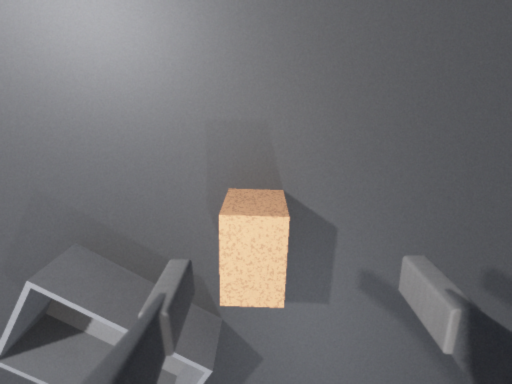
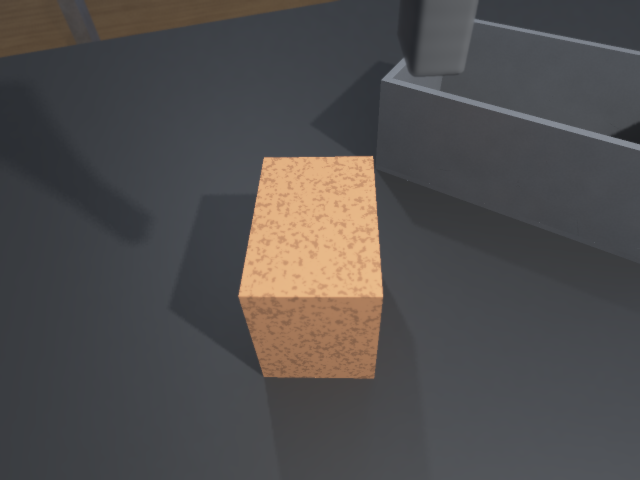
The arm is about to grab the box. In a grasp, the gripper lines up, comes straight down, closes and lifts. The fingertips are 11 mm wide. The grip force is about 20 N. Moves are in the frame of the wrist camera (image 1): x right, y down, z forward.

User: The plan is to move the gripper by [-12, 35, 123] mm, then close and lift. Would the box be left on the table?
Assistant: No.

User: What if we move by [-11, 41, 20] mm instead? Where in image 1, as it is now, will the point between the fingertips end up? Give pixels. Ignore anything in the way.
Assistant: [261, 362]

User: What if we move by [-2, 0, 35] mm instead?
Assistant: [280, 253]
